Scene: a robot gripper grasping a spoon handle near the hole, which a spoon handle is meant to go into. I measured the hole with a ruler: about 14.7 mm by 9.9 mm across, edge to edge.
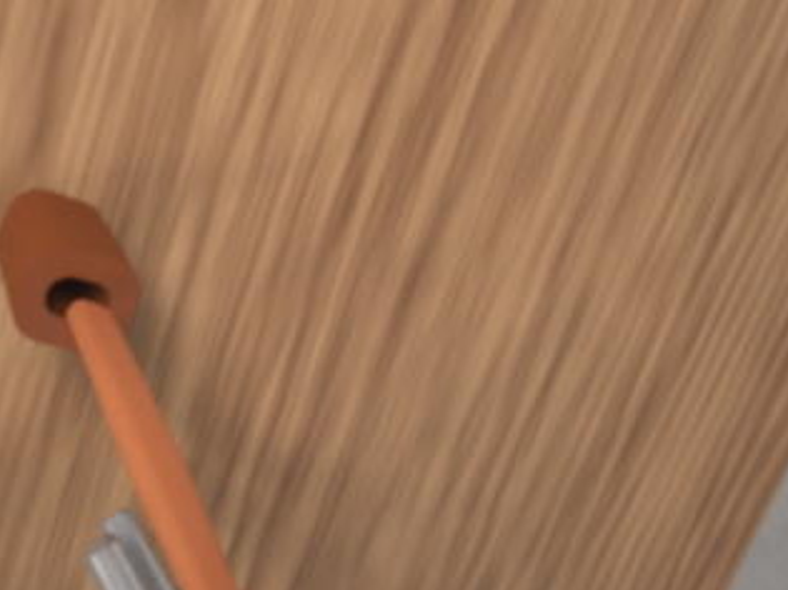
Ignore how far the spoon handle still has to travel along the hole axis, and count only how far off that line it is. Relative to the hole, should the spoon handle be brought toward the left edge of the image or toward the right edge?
It should be brought toward the left edge.
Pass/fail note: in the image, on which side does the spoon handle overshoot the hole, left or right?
Right
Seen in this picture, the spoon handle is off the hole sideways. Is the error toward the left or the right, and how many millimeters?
Toward the right, 1 mm
